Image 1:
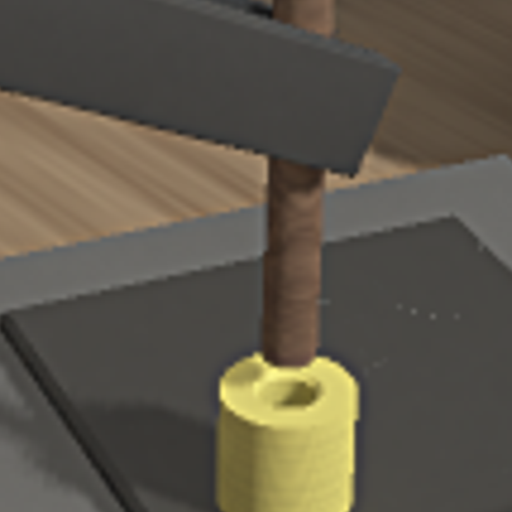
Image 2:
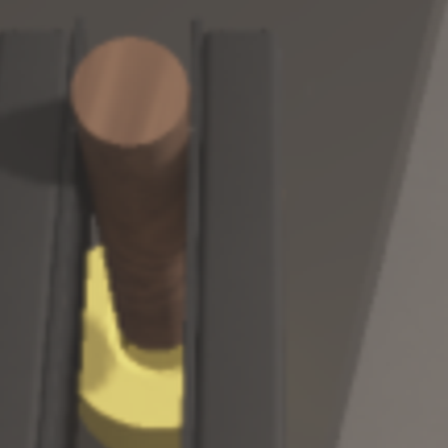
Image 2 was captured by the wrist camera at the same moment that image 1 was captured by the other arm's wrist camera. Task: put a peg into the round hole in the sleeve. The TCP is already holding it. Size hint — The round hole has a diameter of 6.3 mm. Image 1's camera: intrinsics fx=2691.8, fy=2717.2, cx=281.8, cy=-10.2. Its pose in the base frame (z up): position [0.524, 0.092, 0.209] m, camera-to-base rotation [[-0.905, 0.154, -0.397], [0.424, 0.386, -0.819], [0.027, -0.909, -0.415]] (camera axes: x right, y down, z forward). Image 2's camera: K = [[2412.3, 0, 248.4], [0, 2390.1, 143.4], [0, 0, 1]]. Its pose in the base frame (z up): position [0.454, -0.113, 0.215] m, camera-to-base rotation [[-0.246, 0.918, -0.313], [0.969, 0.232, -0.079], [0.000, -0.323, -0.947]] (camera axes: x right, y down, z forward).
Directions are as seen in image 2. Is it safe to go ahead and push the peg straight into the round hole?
Yes. It's lined up and straight, so guide it straight in.
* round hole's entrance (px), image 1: (287, 389)
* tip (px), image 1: (288, 354)
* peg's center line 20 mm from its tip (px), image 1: (295, 189)
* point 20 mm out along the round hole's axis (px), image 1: (293, 226)
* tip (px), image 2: (156, 310)
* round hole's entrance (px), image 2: (160, 325)
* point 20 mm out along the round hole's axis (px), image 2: (149, 246)
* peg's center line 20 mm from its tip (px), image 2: (146, 225)
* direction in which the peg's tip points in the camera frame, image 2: [0.00, 0.33, 0.94]
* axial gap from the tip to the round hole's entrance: 4.3 mm
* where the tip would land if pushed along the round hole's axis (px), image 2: (159, 326)
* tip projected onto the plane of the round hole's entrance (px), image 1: (287, 389)
